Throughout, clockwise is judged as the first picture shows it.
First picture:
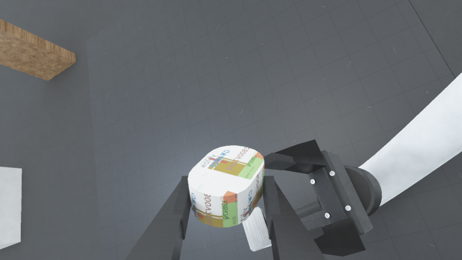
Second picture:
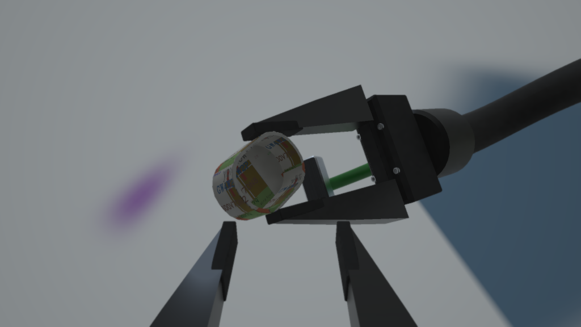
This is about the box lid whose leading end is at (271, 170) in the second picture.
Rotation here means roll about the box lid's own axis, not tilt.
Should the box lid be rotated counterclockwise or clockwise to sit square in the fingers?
Counterclockwise

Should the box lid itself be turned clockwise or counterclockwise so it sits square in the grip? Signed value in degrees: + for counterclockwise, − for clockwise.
26
